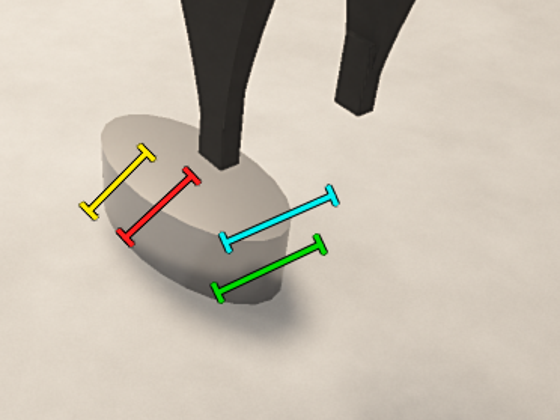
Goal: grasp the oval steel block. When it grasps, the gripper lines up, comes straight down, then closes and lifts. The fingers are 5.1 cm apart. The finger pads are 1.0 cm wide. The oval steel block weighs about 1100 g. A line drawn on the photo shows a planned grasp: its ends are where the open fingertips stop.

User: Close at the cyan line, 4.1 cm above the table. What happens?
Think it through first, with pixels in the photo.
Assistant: Open fingertips: [225, 242] and [332, 195]
Way in: clear.
Between the pads: nothing. They close 0.7 cm short of it.
Answer: The fingers miss it, and close on air.
